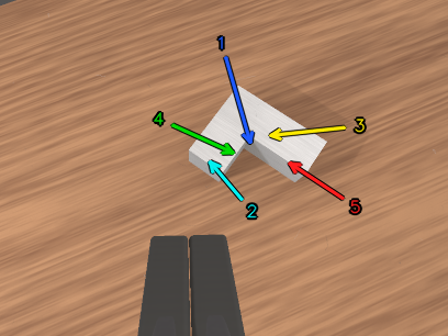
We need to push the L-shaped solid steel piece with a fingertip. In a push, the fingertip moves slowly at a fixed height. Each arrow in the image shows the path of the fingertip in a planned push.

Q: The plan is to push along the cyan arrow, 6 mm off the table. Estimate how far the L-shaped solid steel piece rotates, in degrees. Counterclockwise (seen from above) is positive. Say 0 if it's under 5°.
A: -24
